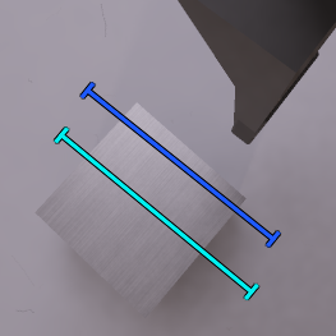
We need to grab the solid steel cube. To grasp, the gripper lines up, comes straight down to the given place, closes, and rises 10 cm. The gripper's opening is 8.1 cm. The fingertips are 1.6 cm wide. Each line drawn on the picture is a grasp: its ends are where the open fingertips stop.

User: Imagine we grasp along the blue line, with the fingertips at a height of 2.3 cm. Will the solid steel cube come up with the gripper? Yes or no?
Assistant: Yes
